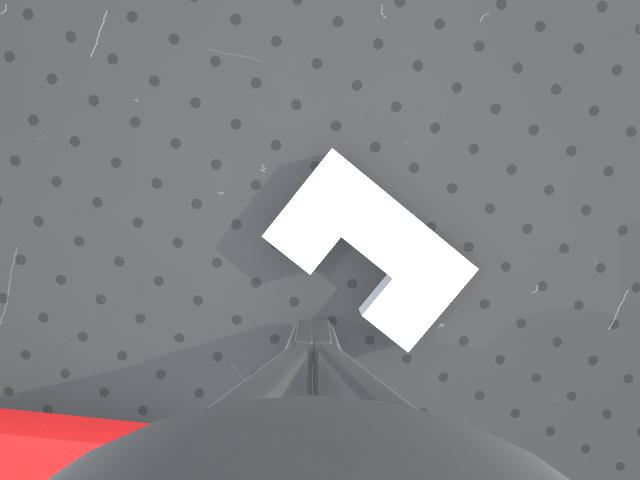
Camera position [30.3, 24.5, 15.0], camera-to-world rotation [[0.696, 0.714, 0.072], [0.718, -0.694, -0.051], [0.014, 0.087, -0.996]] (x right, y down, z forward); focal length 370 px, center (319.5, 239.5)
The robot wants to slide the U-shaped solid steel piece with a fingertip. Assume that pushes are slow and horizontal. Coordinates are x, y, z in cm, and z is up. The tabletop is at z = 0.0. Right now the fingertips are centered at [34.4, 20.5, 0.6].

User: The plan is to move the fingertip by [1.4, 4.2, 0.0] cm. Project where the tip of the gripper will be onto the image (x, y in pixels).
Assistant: [413, 302]

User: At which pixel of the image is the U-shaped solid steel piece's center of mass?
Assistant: [372, 247]

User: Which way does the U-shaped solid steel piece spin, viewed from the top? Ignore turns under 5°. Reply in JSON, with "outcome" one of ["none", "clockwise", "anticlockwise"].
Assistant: {"outcome": "anticlockwise"}
